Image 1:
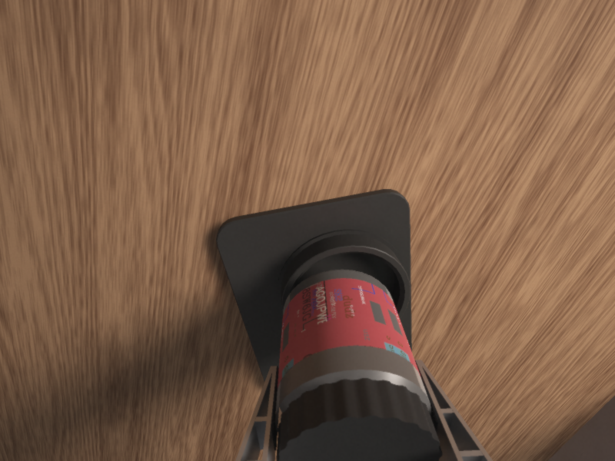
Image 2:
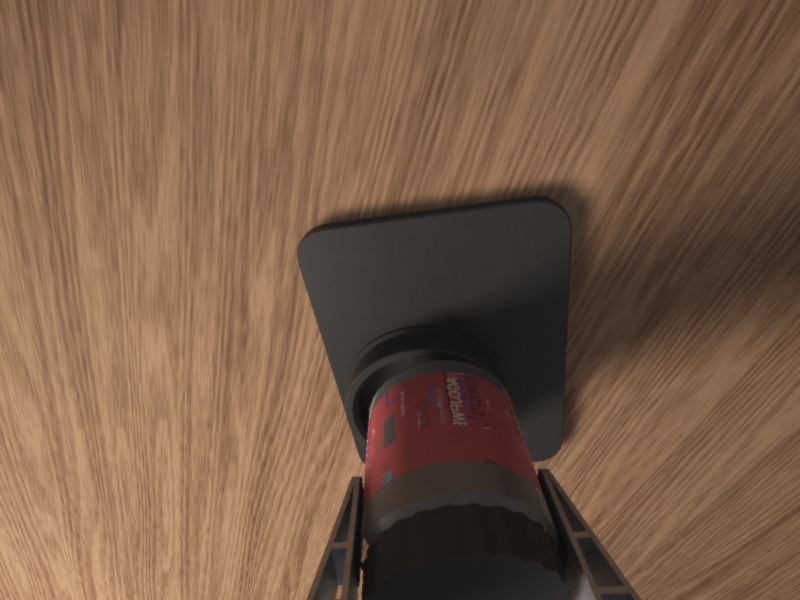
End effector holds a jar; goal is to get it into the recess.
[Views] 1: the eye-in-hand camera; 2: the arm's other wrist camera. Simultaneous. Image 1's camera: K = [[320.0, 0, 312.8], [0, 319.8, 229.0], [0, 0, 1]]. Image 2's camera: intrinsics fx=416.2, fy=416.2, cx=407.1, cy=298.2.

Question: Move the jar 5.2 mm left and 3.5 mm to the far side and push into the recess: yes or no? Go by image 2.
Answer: No. Tilt the jar's back end 4° left, pivoting on its leading end. Then make that move, and slide it straight in.
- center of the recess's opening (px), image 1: [347, 302]
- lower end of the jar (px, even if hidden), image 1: [338, 311]
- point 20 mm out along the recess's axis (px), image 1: [355, 330]
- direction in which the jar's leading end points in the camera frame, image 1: [-0.03, -0.48, 0.87]
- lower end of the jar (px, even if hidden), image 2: [439, 413]
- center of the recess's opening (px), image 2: [426, 415]
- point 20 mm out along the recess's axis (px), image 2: [426, 456]
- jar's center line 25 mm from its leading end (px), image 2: [446, 465]
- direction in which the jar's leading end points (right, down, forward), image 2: [-0.03, -0.48, 0.87]
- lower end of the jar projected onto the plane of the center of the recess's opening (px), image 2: [439, 409]
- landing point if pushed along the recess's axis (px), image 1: [337, 308]
